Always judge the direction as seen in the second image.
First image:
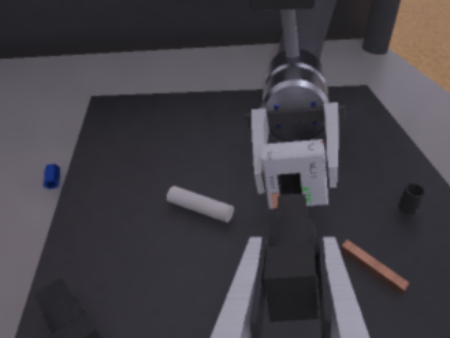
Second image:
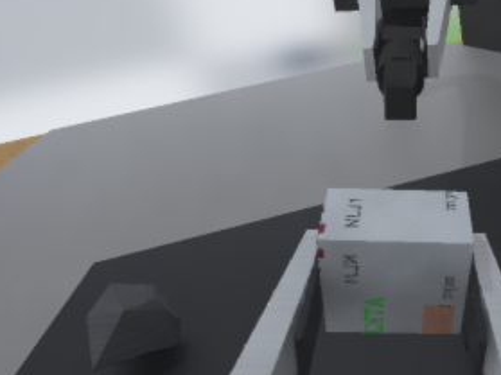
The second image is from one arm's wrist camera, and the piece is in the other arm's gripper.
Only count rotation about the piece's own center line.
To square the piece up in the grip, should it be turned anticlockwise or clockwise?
Anticlockwise
